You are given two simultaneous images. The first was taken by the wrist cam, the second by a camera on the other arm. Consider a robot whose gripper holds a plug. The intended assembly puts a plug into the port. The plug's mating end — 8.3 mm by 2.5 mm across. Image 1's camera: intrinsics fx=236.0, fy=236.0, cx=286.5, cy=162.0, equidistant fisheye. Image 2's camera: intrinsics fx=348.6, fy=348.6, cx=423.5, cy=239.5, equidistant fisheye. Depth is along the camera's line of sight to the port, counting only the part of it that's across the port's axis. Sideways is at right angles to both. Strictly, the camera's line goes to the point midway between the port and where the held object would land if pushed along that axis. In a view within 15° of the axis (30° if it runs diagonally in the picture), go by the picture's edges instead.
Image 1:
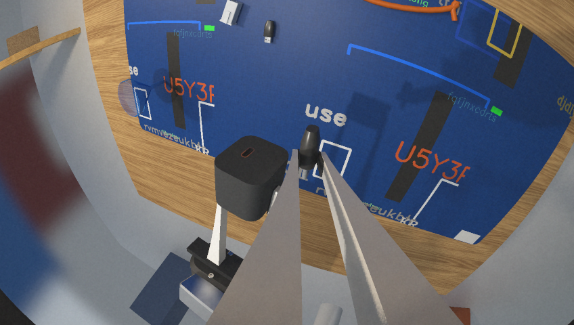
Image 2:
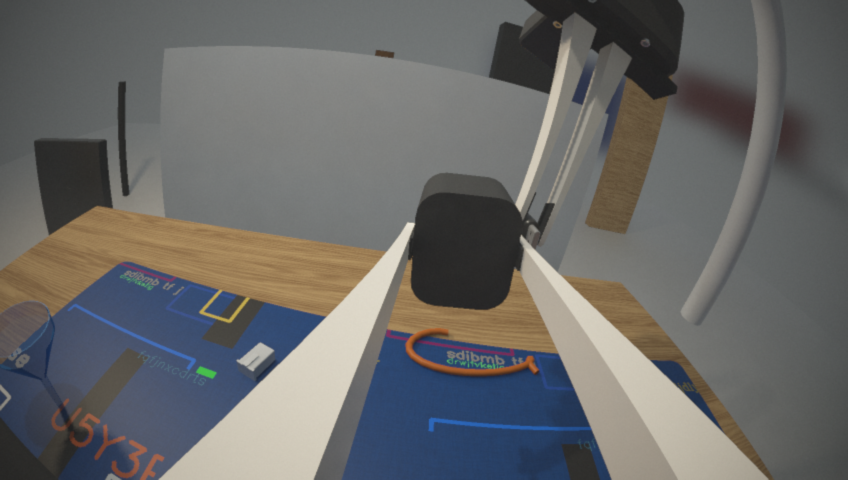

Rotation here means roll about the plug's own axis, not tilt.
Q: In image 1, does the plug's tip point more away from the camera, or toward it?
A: Away
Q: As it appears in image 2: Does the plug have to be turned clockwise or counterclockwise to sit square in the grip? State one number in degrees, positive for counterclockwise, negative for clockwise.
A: -18
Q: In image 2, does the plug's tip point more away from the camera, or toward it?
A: Toward
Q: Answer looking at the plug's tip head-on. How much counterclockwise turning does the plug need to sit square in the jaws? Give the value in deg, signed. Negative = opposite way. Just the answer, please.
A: -18
